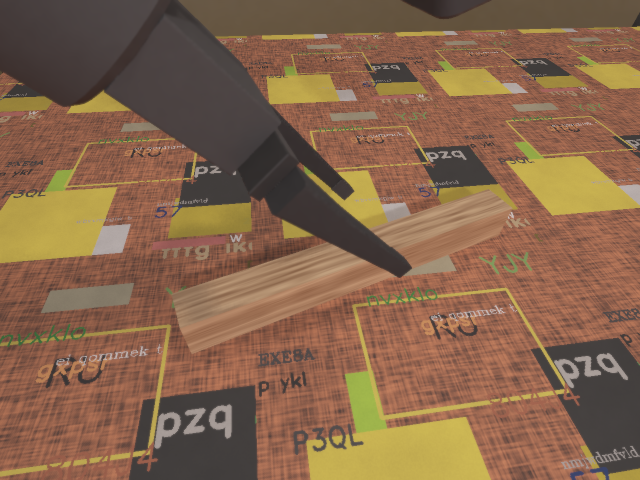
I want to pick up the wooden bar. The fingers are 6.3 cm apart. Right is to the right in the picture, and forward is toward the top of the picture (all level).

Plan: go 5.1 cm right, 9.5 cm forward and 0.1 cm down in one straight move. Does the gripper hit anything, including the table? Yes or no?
No
